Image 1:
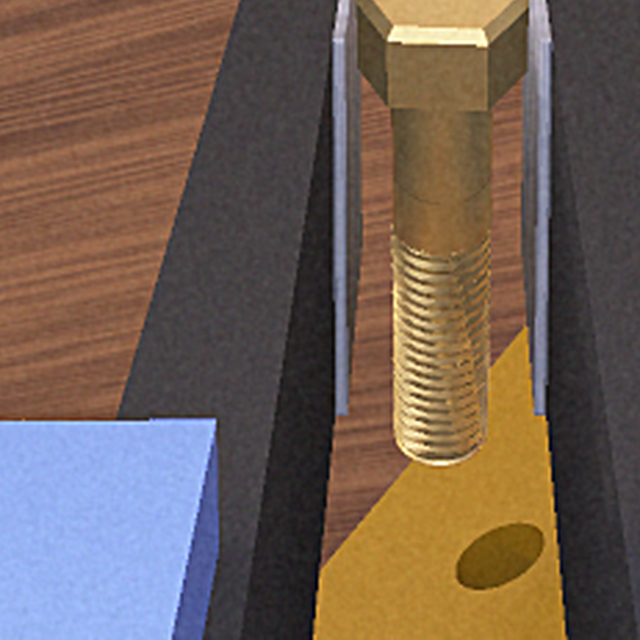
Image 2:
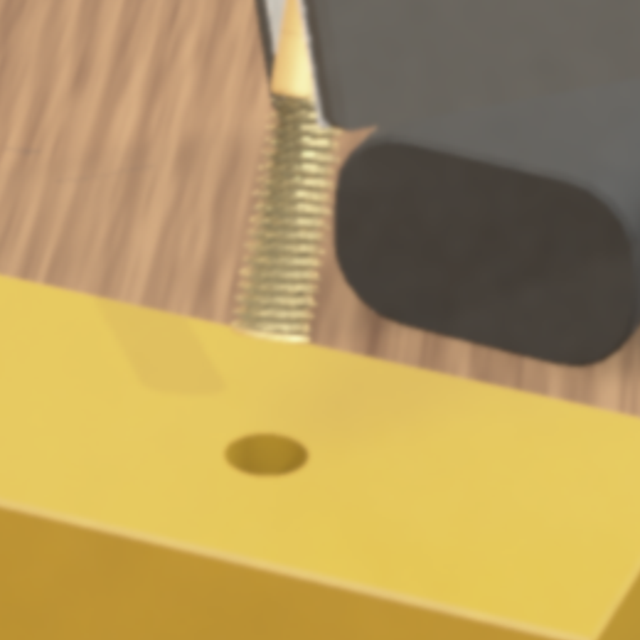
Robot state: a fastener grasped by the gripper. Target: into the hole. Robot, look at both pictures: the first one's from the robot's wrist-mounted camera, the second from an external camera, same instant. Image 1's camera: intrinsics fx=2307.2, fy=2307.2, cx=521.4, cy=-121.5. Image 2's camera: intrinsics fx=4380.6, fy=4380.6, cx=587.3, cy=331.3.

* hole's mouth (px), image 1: [499, 555]
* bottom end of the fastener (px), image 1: [440, 434]
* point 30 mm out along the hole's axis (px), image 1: [312, 169]
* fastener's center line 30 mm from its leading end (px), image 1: [442, 56]
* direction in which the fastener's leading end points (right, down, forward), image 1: [-0.02, 0.84, 0.55]
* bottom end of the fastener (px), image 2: [269, 337]
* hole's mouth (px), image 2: [266, 454]
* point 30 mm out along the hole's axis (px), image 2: [276, 88]
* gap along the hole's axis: 9.9 mm
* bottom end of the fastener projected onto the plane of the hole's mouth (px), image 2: [266, 454]
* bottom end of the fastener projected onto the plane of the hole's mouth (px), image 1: [499, 555]

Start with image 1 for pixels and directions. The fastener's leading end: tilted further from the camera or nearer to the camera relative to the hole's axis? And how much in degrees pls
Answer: further, 20°

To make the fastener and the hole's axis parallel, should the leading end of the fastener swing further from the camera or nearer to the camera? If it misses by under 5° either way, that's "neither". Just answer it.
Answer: nearer

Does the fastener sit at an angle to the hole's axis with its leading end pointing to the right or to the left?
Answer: left

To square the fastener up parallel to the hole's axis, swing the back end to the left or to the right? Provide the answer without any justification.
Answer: left

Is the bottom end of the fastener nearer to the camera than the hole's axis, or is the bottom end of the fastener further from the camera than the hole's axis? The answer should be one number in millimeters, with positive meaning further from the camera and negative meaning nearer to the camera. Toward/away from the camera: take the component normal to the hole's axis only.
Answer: 0.0

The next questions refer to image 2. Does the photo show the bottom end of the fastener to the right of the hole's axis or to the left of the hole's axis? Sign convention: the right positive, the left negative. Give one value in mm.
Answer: 0.0
